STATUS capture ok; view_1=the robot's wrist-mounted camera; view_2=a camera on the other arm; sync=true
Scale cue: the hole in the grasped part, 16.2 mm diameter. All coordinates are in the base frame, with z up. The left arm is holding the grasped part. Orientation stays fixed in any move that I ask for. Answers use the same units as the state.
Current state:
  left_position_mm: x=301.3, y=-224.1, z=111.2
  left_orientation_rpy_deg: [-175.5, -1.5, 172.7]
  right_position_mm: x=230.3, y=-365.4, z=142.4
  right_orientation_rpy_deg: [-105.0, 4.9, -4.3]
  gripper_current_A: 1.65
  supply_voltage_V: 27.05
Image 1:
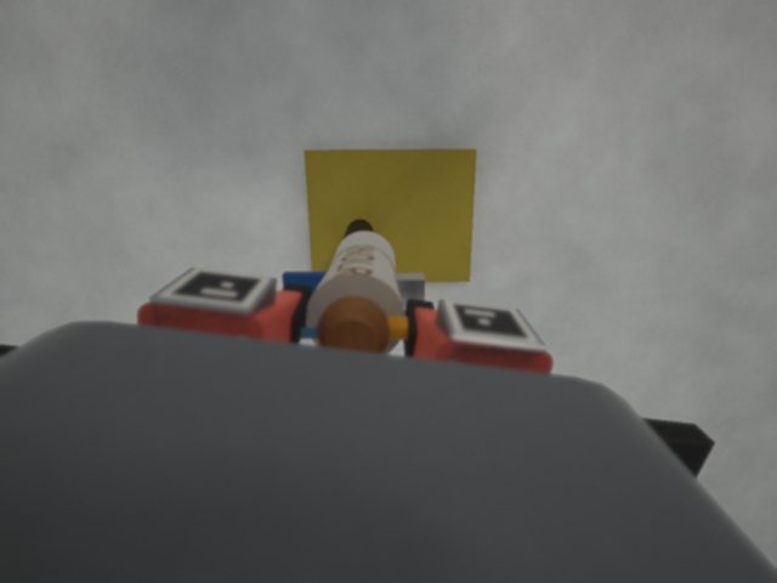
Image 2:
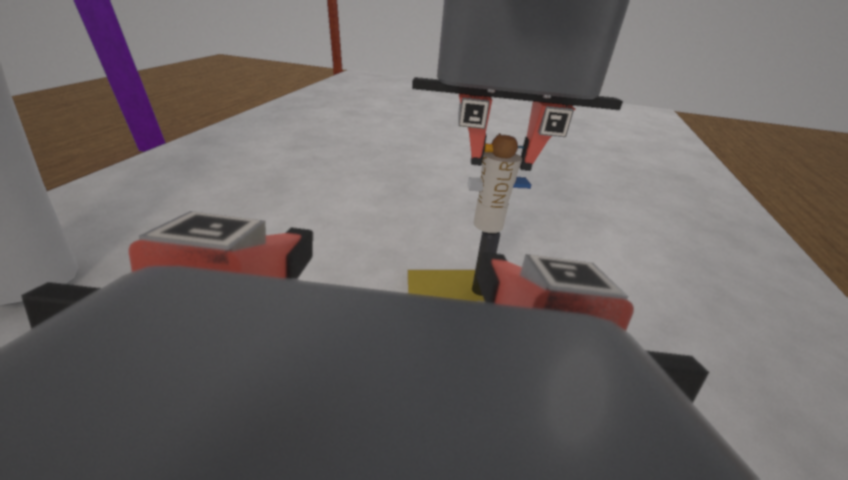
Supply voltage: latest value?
27.05 V
